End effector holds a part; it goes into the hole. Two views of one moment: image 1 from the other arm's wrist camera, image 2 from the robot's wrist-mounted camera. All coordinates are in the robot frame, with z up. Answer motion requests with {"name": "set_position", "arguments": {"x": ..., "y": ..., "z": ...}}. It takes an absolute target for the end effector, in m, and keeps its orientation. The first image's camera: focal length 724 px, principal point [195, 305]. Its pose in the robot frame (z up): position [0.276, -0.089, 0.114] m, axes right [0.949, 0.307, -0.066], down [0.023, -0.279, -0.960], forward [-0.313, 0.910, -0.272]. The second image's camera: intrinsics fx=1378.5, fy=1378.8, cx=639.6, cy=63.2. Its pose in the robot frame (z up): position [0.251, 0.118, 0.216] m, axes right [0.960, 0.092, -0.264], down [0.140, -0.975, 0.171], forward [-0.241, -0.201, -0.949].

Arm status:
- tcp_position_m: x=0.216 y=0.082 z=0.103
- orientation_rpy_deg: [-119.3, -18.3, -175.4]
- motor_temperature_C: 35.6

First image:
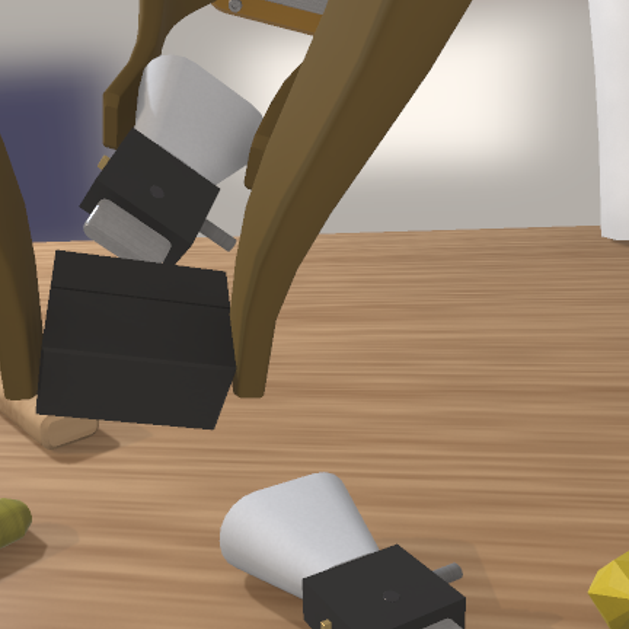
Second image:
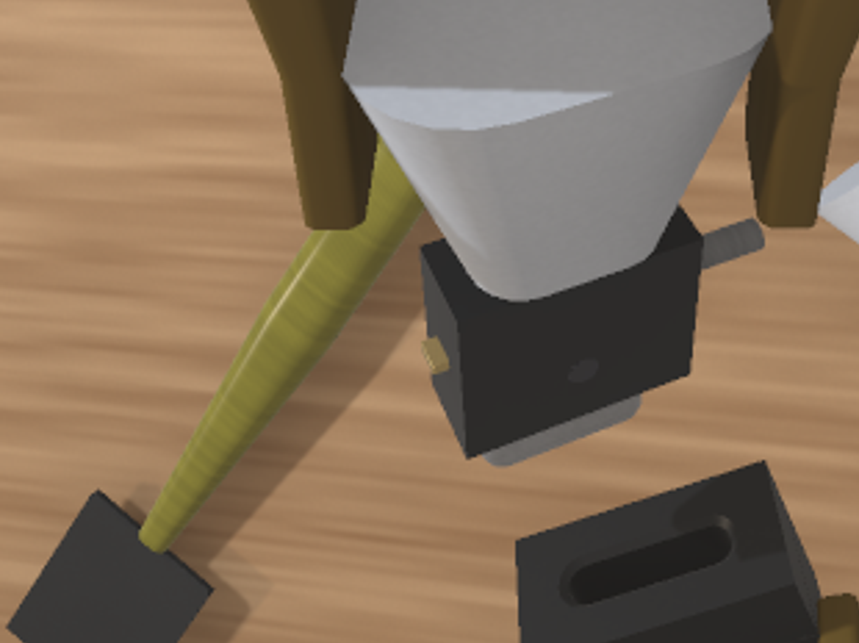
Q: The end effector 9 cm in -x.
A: {"name": "set_position", "arguments": {"x": 0.126, "y": 0.082, "z": 0.103}}
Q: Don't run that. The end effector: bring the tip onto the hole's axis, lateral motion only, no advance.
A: {"name": "set_position", "arguments": {"x": 0.221, "y": 0.081, "z": 0.107}}
